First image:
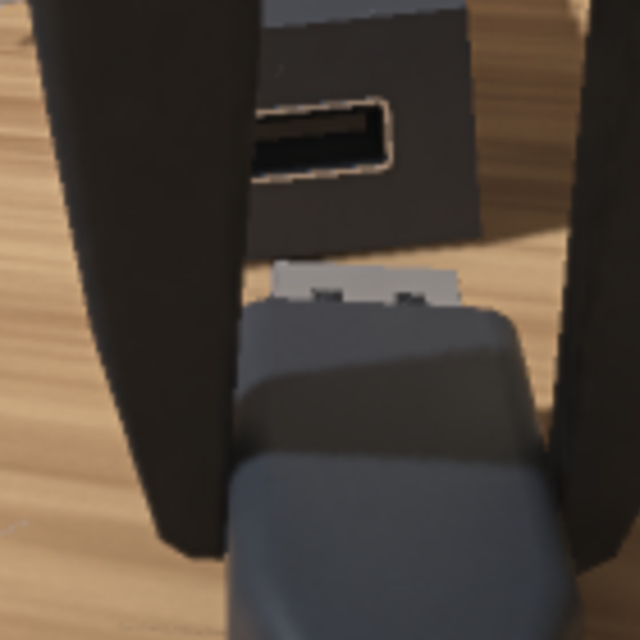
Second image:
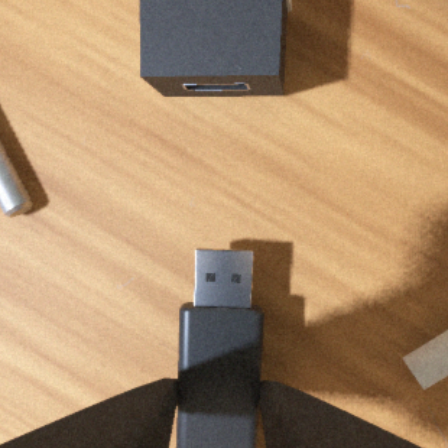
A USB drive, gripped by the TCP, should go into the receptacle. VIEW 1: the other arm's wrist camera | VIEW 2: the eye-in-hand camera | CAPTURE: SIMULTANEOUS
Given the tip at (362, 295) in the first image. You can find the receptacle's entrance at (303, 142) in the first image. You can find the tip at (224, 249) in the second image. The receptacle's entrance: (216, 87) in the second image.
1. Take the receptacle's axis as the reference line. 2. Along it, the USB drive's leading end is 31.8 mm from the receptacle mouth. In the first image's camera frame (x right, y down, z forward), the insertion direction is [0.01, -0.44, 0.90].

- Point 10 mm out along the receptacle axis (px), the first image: (309, 188)
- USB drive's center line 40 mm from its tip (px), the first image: (396, 582)
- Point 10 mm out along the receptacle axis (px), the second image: (215, 139)
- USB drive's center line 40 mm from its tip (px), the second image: (217, 430)
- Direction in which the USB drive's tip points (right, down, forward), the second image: [0.04, -0.98, -0.20]
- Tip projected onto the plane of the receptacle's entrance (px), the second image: (228, 86)
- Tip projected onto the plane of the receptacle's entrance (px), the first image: (337, 135)
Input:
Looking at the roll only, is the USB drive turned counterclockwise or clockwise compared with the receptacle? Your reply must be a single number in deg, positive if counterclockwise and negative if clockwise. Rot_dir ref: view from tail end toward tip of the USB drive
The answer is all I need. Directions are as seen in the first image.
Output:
-9
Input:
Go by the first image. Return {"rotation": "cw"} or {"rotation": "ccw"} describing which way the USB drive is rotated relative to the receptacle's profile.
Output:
{"rotation": "cw"}
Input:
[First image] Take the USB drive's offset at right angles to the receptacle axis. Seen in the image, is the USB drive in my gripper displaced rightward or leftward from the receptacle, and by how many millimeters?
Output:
Rightward, 2.6 mm
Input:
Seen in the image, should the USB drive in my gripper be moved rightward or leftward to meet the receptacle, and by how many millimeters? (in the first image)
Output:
Leftward, 2.6 mm
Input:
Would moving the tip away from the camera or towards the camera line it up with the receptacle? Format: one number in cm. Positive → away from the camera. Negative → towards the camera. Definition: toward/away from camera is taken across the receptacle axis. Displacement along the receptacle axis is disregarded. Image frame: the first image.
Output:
0.01
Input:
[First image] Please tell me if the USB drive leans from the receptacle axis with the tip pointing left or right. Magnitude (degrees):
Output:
Right, 1 deg
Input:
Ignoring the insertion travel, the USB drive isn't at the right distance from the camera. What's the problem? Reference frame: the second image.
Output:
It's too close to the camera.
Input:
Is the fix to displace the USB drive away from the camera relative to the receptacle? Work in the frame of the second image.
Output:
Yes
